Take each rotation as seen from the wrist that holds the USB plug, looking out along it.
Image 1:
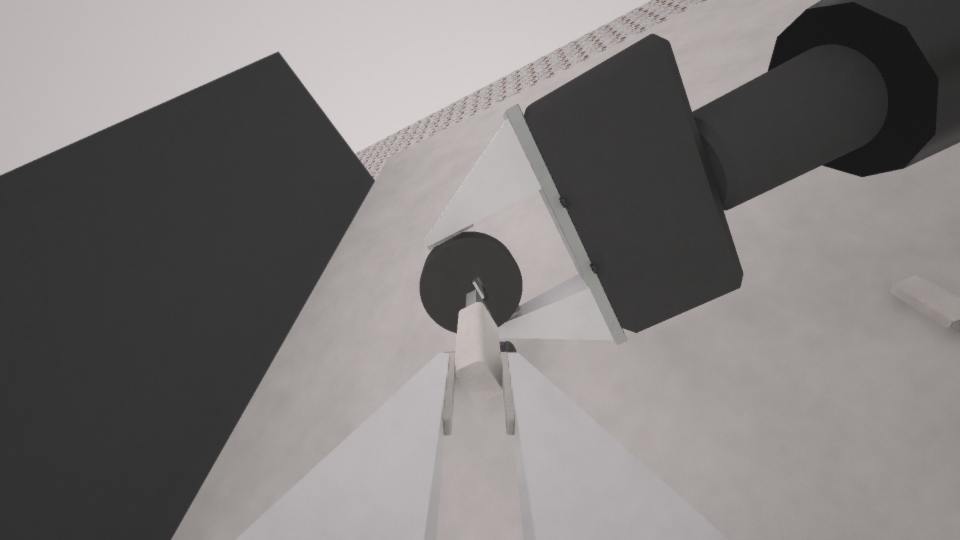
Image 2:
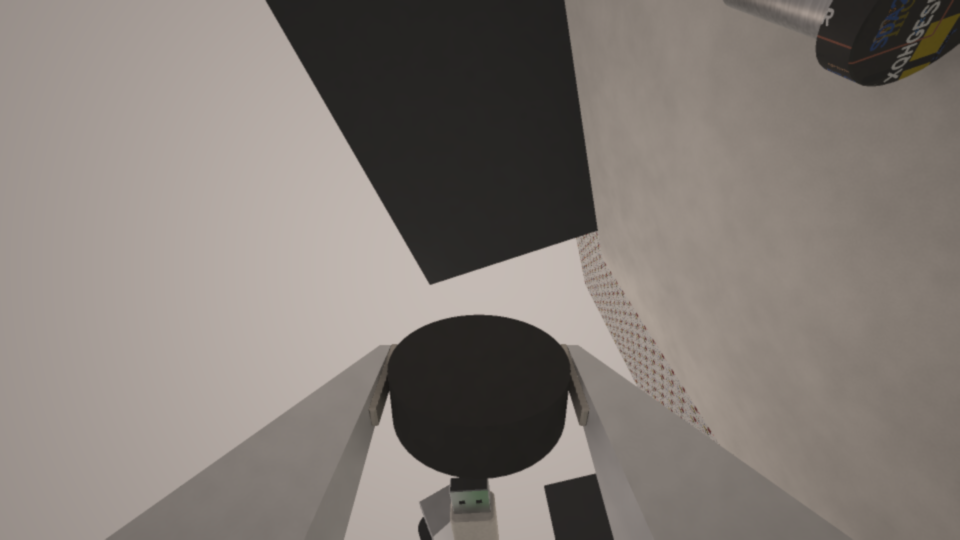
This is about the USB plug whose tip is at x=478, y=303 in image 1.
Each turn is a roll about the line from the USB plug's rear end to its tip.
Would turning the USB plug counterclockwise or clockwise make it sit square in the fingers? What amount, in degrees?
Clockwise, 28°

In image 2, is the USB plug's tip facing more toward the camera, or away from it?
Toward

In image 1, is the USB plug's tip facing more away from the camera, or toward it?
Away
